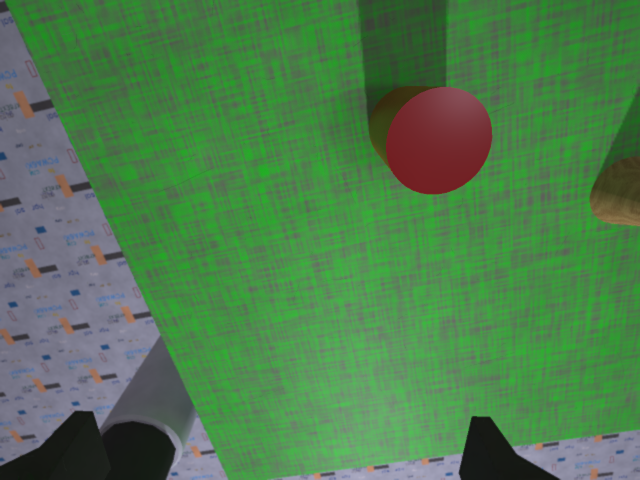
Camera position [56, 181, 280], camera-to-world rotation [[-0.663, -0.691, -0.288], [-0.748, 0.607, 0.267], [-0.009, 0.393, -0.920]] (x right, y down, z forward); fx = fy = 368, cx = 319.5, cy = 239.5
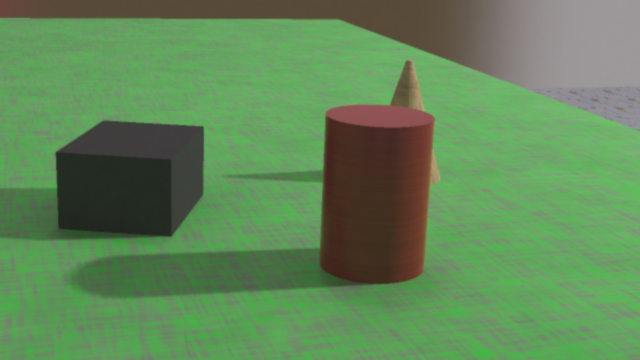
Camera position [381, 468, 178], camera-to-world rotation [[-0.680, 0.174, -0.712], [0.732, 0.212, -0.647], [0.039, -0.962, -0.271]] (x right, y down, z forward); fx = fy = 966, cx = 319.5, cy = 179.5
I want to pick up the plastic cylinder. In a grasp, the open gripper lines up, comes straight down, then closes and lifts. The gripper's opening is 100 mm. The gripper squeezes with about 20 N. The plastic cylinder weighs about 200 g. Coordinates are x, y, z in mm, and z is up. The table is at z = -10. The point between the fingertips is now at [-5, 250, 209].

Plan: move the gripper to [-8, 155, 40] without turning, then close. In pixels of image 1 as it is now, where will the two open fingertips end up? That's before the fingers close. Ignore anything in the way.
[342, 134] and [501, 136]

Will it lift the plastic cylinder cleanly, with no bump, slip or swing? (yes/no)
yes

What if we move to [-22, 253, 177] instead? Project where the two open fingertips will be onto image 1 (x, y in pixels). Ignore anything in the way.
[181, 391] and [451, 395]

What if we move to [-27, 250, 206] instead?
[166, 470] and [500, 475]

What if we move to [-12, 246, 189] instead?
[158, 392] and [464, 396]

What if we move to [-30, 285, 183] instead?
[138, 457] and [397, 461]

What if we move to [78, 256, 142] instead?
[10, 175] and [270, 178]

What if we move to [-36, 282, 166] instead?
[172, 424] and [404, 427]

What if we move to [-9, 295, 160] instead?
[110, 391] and [340, 394]
